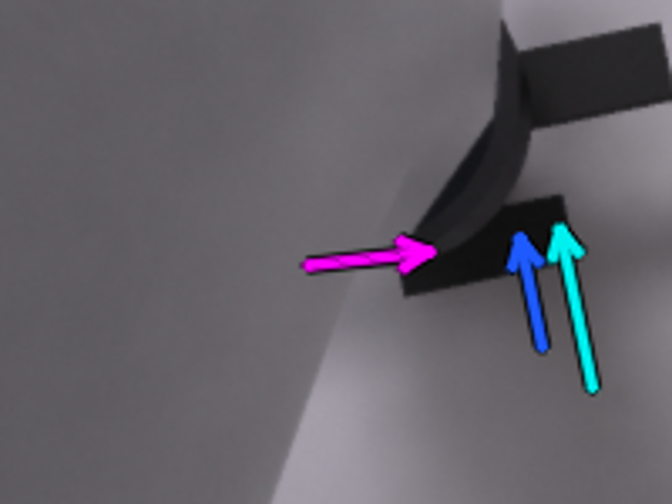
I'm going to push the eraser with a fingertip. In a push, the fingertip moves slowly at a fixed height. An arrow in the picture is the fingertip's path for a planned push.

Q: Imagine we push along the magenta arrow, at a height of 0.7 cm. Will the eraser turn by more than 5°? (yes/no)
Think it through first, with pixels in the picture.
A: The push goes from (308, 265) to (428, 251).
In the picture, it goes mostly right.
The center of mass is at (485, 245).
The push's line passes through the center of mass.
Pushing right, through the center of mass, slides it with almost no turn.
Answer: no
